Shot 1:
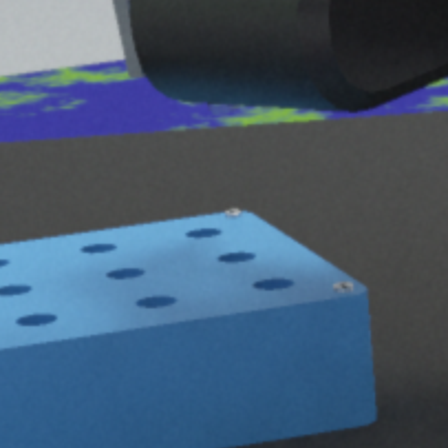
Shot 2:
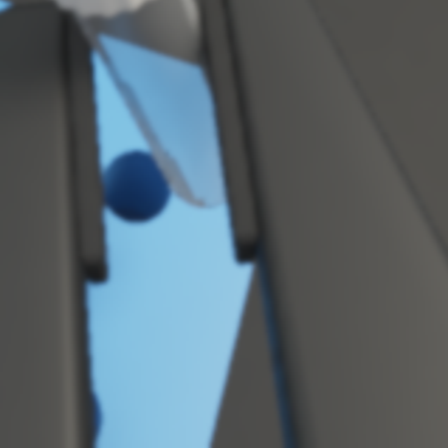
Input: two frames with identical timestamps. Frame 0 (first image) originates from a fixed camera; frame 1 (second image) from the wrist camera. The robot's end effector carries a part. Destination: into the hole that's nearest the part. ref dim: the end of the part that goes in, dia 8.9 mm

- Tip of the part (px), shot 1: (226, 108)
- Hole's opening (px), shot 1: (203, 233)
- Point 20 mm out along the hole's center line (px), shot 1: (197, 160)
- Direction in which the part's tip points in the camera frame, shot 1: [0.31, 0.91, 0.27]
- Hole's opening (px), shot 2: (136, 186)
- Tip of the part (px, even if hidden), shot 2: (206, 168)
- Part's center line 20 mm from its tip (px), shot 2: (179, 108)
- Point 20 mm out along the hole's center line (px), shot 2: (147, 139)
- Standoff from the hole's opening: 34.0 mm
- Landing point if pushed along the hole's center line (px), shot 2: (176, 245)
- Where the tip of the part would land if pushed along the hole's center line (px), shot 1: (236, 233)
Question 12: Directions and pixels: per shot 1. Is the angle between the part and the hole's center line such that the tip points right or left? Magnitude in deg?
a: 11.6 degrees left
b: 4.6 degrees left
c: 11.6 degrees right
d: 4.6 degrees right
c
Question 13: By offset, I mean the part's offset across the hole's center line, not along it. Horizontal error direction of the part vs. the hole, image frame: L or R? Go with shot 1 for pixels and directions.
R
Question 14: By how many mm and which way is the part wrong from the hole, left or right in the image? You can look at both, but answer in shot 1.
8.8 mm right
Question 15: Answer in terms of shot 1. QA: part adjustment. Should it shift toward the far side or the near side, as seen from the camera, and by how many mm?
Far side, 3.3 mm
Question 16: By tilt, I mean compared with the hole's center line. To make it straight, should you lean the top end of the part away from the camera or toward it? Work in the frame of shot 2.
away
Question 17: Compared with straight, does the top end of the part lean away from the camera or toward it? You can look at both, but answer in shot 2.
toward
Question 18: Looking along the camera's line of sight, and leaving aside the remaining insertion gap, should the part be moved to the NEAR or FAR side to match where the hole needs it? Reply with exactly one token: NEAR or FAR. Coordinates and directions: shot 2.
FAR
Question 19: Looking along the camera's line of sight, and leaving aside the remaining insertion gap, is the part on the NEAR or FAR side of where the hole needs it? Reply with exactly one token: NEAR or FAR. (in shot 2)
NEAR
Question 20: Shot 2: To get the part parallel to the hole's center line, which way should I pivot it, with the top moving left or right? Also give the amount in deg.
Right, 13.5 degrees
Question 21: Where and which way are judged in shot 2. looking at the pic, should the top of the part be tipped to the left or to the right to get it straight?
right
